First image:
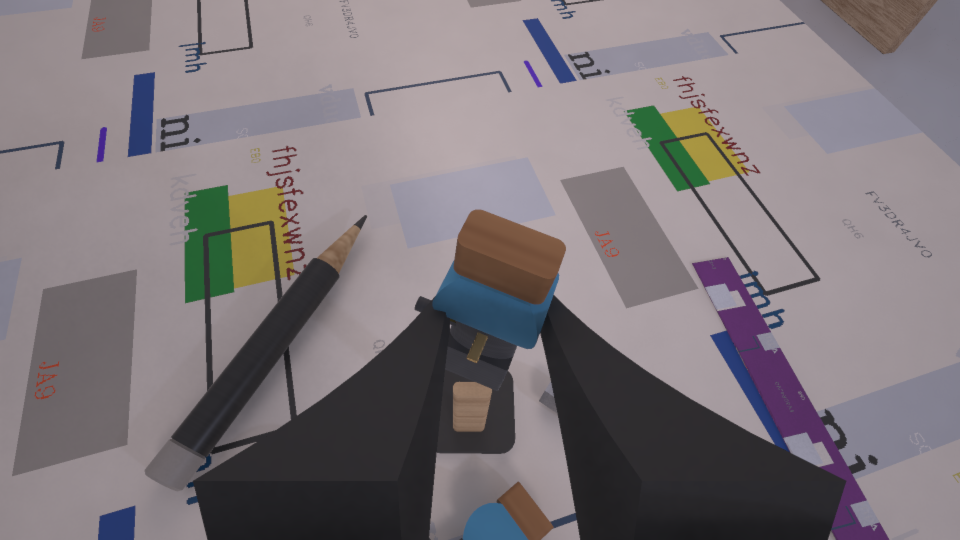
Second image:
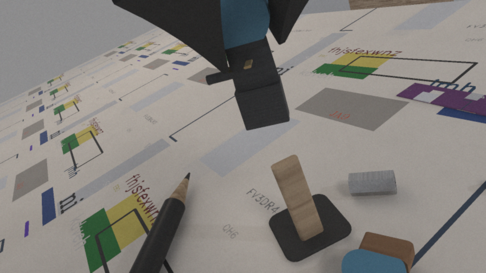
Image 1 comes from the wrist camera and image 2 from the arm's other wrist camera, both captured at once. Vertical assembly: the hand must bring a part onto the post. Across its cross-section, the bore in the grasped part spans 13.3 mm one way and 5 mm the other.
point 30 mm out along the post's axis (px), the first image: [475, 354]
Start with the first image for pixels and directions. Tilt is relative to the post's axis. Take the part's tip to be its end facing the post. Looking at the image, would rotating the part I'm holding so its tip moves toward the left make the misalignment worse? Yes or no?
Yes
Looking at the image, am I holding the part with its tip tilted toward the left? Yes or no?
Yes
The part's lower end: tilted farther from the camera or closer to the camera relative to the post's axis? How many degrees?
1 deg closer
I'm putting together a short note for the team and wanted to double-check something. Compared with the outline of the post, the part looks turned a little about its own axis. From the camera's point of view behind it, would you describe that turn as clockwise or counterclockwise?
Clockwise
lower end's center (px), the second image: [268, 120]
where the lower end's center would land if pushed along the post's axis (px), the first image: [472, 388]
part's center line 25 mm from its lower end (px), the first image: [486, 328]
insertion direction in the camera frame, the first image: [-0.05, 0.53, 0.85]
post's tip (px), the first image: [472, 388]
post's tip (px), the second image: [284, 162]
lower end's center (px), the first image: [474, 364]
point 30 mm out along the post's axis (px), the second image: [262, 105]
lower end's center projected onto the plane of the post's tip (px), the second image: [284, 162]
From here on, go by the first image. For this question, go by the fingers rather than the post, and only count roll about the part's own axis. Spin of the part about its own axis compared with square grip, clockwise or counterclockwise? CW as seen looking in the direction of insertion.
clockwise
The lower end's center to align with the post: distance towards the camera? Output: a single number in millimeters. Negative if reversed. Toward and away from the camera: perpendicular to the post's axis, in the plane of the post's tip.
0
